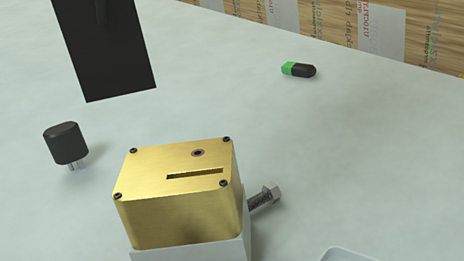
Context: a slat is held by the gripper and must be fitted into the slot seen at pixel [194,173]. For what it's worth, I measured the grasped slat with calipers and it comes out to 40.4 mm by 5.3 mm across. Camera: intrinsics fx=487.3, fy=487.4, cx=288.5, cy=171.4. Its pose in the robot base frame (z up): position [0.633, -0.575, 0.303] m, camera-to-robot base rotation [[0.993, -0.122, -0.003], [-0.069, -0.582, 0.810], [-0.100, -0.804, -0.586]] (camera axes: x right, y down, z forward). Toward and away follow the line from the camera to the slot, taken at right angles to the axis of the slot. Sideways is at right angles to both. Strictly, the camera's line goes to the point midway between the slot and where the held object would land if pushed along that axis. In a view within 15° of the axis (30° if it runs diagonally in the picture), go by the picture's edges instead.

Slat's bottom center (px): [121, 94]
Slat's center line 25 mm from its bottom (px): [109, 52]
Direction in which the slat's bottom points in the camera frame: [0.10, 0.85, 0.52]
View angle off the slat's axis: 71°
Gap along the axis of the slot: 85.8 mm
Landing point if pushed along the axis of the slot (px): [159, 205]
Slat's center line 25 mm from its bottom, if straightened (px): [108, 53]
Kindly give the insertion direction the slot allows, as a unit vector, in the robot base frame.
[0.00, 0.00, -1.00]
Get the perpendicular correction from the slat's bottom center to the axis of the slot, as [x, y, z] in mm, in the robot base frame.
[21.6, 33.9, 0.0]
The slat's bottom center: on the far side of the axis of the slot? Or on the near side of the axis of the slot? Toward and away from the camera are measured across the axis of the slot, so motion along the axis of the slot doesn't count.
Near side
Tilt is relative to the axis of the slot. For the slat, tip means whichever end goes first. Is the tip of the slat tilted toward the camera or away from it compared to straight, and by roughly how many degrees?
Toward the camera, 4°
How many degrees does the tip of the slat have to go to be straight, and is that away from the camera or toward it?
4°, away from the camera
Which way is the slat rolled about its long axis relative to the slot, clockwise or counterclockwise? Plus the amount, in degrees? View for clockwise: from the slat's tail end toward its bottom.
16° counterclockwise
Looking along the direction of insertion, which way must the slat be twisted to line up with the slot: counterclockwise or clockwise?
clockwise
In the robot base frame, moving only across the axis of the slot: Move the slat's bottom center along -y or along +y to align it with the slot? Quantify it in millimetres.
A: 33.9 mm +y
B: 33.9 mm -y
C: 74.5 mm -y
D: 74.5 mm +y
A
